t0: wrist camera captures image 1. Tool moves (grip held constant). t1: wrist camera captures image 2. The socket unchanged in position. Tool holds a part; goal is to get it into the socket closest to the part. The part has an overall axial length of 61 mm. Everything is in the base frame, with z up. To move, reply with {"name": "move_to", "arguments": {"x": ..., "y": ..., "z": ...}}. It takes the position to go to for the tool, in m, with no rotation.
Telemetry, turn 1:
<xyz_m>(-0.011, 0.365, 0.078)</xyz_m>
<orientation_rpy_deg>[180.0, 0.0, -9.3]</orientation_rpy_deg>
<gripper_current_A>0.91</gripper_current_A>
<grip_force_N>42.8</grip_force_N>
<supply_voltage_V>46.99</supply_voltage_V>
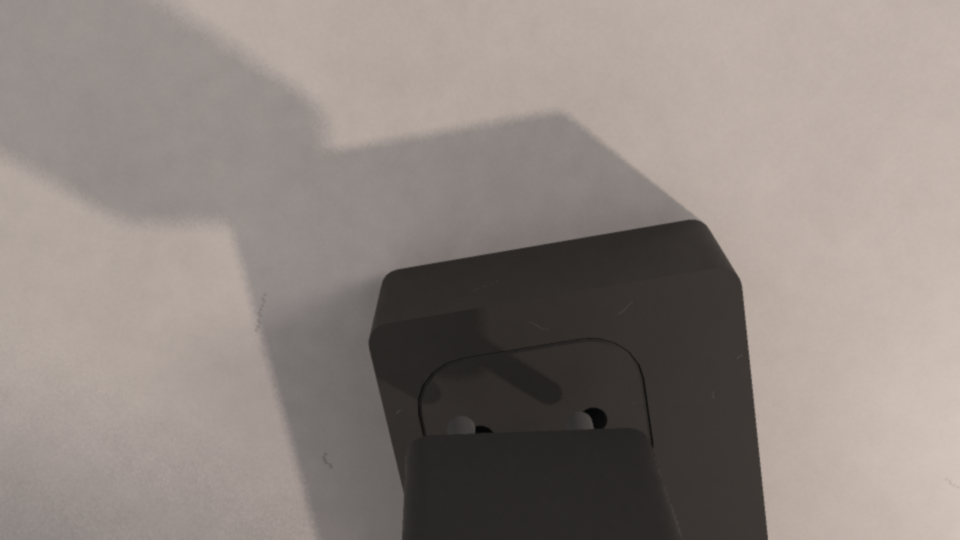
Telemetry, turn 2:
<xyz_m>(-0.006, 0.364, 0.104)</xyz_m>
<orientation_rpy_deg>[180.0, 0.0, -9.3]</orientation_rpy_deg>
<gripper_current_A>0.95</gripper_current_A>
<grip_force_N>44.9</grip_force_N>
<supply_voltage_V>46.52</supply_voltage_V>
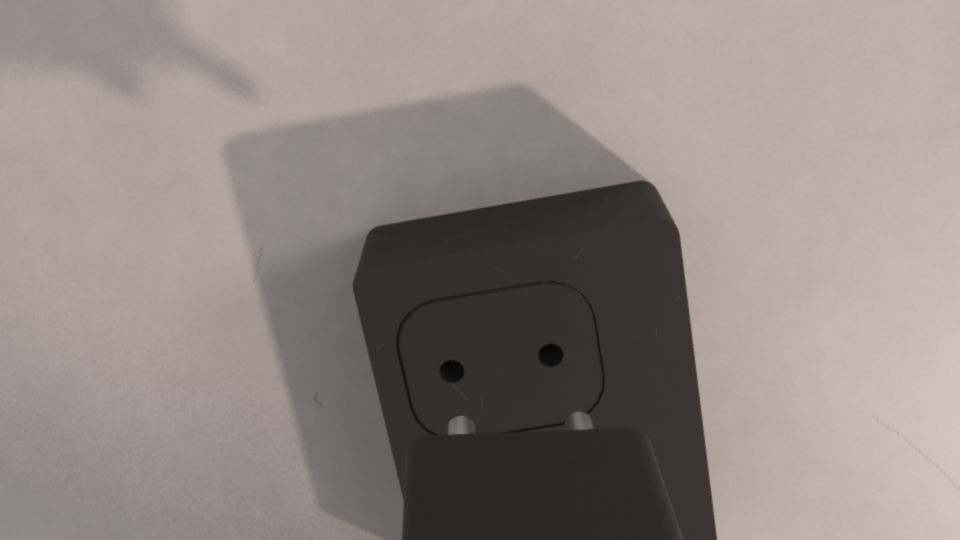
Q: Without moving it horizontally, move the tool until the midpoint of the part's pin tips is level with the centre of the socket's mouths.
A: {"name": "move_to", "arguments": {"x": -0.006, "y": 0.364, "z": 0.074}}
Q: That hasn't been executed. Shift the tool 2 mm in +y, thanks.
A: {"name": "move_to", "arguments": {"x": -0.006, "y": 0.366, "z": 0.104}}
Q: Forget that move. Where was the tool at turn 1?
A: (-0.011, 0.365, 0.078)
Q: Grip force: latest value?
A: 44.9 N
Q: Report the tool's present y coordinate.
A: 0.364 m
